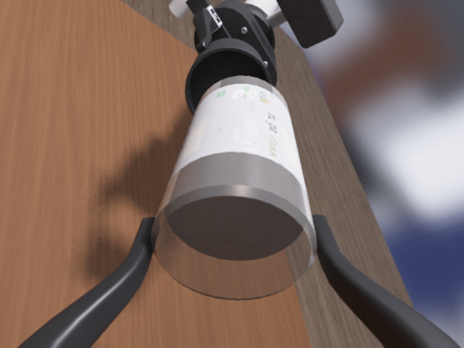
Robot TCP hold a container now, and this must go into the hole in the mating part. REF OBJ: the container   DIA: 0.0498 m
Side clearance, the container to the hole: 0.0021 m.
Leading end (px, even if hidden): (242, 120)
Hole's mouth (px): (228, 93)
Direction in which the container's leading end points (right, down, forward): [0.06, -0.58, 0.82]
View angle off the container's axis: 26°
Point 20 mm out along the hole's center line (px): (228, 102)
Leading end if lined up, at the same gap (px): (228, 118)
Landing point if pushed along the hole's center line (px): (239, 96)
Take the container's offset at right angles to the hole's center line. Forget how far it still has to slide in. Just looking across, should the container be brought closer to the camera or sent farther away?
closer
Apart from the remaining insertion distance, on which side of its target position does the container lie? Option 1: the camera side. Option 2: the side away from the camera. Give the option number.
2
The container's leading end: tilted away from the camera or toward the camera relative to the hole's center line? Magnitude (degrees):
5° toward
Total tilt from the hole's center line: 6°
